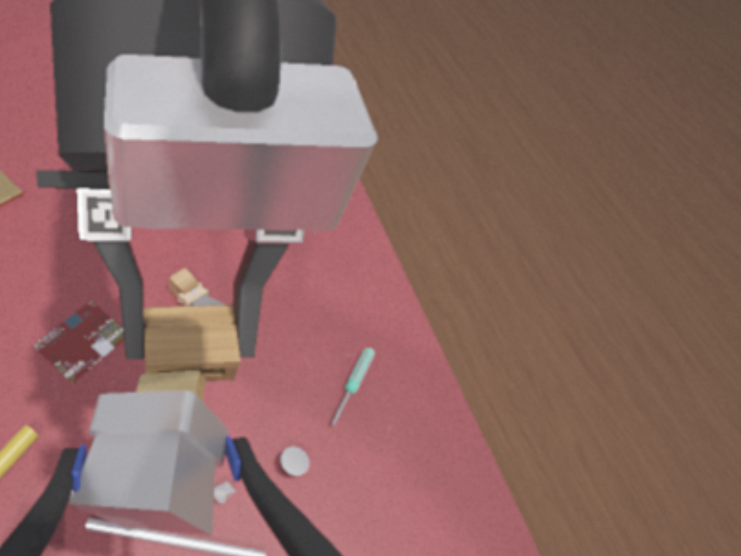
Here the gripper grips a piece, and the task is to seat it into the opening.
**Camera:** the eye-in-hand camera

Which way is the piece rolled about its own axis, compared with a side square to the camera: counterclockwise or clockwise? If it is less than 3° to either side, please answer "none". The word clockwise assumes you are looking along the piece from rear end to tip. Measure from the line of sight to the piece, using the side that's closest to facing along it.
counterclockwise

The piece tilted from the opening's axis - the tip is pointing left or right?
right

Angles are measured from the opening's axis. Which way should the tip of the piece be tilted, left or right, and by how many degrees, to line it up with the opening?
Left, 14 degrees

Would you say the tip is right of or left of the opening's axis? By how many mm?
7 mm left

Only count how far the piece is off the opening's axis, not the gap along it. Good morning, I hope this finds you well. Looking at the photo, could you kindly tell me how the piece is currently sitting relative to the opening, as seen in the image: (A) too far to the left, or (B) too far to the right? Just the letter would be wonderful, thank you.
A

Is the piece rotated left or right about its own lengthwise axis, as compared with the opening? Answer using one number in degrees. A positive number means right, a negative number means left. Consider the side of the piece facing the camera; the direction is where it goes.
-28

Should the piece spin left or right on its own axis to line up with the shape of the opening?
right

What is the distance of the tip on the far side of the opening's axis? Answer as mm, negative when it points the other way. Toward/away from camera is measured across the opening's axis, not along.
-5

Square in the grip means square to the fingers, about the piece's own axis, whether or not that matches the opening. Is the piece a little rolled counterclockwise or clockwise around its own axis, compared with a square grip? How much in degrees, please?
28° counterclockwise
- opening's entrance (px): (192, 373)
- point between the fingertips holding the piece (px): (156, 449)
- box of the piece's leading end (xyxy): [142, 370, 204, 380]
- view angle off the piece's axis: 64°
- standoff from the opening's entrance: 3 mm
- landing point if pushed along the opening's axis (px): (172, 368)
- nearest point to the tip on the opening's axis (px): (192, 380)
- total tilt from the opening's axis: 14°
